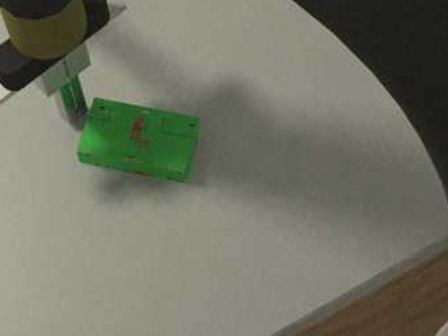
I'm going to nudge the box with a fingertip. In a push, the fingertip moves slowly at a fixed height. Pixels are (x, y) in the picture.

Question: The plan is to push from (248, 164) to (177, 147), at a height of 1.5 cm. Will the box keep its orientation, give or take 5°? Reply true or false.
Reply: true
